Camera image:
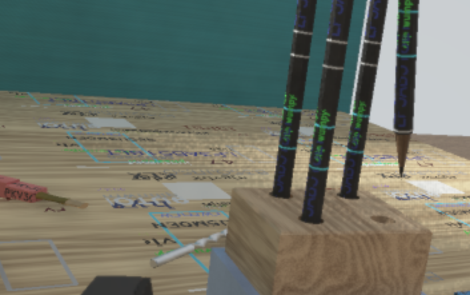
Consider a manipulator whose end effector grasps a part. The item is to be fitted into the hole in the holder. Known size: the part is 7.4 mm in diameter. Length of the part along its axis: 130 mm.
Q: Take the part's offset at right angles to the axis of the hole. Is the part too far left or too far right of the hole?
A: right
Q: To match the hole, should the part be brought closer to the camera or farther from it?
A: Farther
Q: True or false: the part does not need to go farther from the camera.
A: False
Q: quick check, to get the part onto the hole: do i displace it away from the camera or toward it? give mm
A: away from the camera, 5 mm
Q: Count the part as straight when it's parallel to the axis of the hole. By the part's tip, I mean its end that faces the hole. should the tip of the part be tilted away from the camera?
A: no
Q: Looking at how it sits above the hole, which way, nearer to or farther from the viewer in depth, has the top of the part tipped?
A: Toward the viewer
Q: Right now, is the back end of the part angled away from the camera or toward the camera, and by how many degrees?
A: Toward the camera, 5 degrees
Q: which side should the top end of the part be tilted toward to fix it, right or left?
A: right
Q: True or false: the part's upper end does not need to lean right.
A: false
